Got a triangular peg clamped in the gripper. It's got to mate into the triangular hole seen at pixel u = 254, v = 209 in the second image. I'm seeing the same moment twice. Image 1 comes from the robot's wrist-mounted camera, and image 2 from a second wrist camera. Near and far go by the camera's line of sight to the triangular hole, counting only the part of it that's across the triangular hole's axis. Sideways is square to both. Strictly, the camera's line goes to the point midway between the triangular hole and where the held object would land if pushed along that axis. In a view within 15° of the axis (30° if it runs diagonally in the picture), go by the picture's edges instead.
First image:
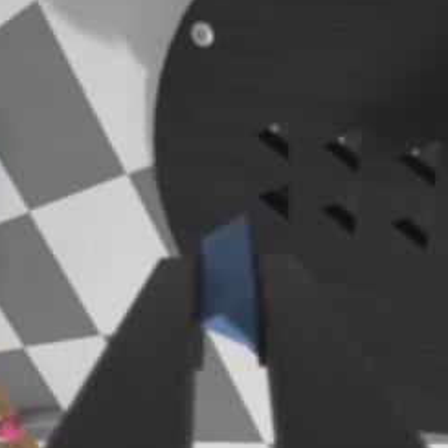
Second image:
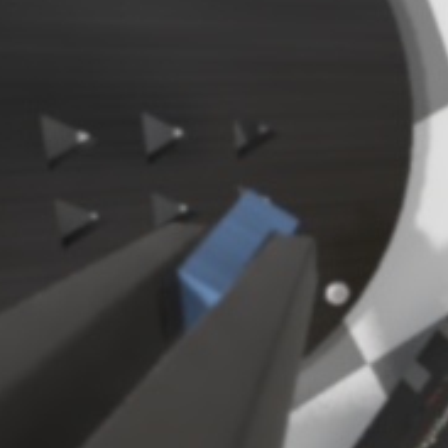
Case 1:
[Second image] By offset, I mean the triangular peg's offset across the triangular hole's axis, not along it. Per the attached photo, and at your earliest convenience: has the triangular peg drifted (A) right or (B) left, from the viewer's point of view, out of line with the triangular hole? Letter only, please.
B
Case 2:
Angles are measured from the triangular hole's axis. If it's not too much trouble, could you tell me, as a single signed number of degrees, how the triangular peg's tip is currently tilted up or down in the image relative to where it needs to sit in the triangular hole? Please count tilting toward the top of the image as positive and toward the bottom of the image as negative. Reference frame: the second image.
+2°
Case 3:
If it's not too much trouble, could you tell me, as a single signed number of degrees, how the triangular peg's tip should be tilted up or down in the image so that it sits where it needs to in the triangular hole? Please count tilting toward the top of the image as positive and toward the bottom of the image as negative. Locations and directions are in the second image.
-2°
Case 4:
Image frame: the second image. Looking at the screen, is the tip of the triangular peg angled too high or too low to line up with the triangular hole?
Too high
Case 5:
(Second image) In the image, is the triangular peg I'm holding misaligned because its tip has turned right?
Yes
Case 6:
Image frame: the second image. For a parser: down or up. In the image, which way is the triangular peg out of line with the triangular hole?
up
